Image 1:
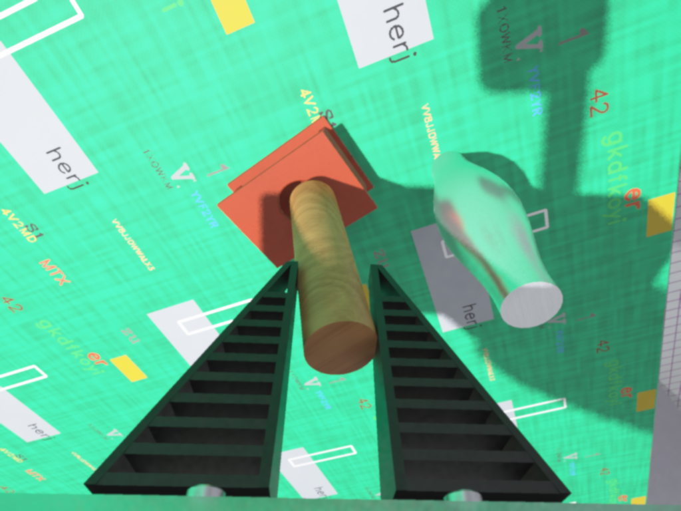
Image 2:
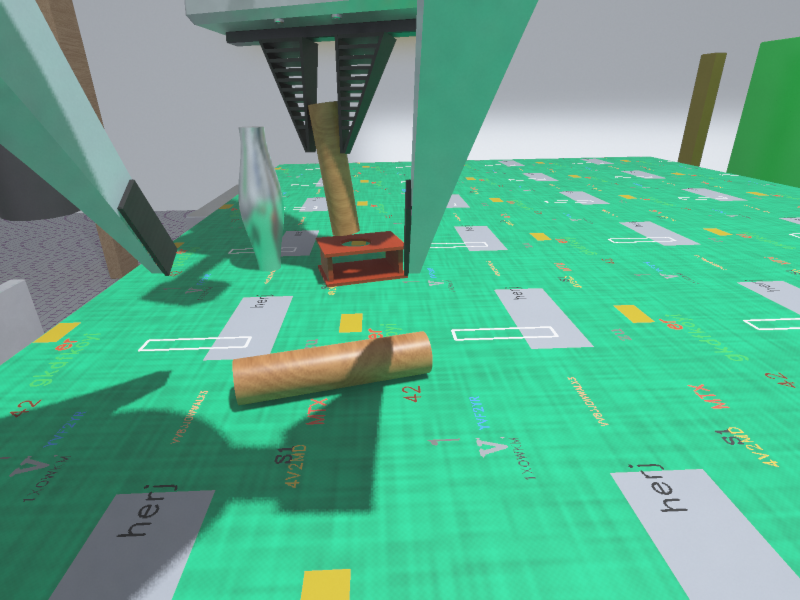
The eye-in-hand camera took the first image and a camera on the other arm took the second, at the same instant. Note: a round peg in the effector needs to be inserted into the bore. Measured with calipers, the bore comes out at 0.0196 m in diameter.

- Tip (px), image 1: [312, 201]
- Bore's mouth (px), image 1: [302, 203]
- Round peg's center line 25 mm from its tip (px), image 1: [319, 235]
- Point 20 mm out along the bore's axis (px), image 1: [299, 228]
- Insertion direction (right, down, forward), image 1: [-0.01, -0.56, 0.83]
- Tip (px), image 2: [346, 232]
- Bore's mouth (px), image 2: [356, 242]
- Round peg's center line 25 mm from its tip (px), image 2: [339, 192]
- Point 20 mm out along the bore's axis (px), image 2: [354, 211]
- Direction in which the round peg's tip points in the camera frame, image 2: [0.14, 0.92, 0.37]
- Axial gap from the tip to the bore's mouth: 7.3 mm
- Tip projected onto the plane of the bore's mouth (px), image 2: [346, 243]
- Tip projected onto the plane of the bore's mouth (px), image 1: [313, 193]
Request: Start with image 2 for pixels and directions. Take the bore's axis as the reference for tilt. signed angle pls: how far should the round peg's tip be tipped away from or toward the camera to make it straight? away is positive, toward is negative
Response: +3°
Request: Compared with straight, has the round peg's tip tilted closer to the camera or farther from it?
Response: Closer to the camera.
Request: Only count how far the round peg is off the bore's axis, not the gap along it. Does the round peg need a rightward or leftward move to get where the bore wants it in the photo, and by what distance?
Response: Rightward, 5.9 mm
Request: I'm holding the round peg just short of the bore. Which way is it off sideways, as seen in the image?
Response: Left.
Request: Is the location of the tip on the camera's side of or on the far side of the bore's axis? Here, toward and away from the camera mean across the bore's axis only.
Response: Camera's side
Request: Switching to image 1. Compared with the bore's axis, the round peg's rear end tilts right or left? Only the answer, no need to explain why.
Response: Right
